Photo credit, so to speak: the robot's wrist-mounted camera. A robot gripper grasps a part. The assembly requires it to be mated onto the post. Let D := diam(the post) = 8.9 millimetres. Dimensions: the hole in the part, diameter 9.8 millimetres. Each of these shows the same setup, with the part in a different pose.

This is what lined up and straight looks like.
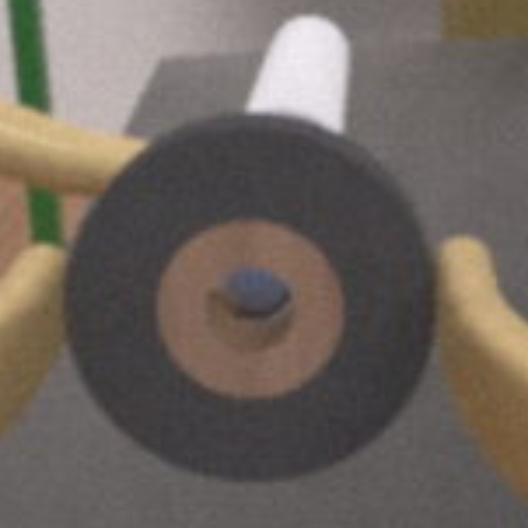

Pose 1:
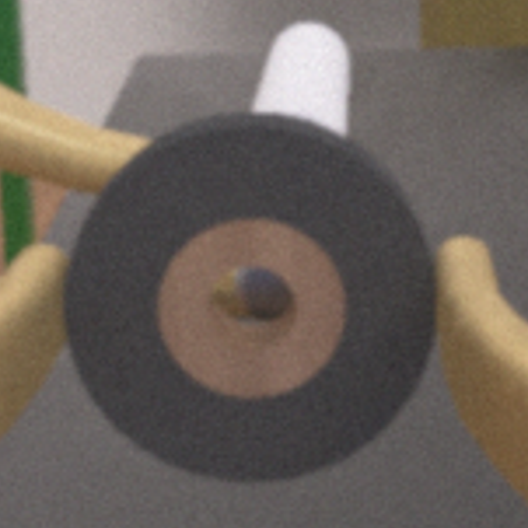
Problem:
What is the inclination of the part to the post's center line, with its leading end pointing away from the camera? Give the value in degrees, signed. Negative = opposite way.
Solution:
+1
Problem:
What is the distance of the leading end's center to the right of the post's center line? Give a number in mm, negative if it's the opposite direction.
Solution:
-2.0
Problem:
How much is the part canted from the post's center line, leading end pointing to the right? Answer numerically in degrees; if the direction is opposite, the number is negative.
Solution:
-2
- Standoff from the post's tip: 3.6 mm

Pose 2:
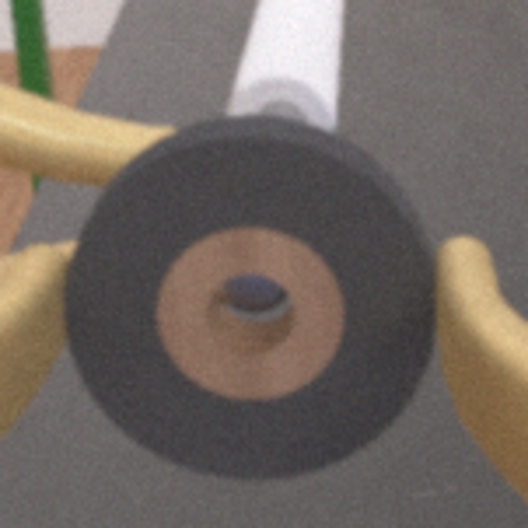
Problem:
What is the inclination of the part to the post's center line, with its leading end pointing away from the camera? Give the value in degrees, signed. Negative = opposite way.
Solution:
0
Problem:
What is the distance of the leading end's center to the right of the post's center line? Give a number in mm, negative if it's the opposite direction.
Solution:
+0.4
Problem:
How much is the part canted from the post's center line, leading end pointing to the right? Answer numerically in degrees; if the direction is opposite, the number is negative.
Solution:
0
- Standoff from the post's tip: 0.5 mm

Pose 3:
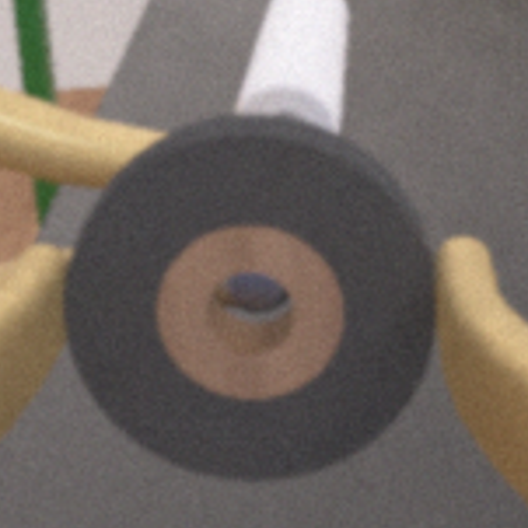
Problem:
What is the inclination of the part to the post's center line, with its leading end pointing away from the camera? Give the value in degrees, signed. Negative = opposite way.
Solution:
0
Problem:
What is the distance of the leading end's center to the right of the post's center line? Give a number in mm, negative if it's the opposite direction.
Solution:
0.0
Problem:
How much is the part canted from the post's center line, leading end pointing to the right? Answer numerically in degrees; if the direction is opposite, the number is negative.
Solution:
0
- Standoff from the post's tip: 0.8 mm

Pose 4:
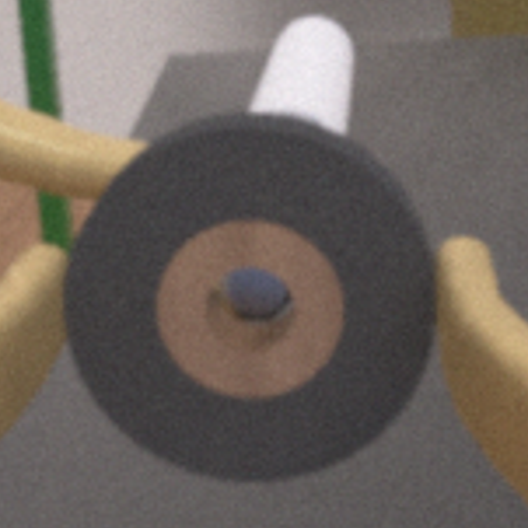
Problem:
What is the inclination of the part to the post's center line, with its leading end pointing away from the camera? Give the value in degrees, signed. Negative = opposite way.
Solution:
0
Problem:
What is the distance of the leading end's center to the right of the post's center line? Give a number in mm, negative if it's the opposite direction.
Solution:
-0.1
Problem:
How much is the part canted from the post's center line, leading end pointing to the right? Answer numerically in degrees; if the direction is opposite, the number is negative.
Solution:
0
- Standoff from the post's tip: 0.3 mm
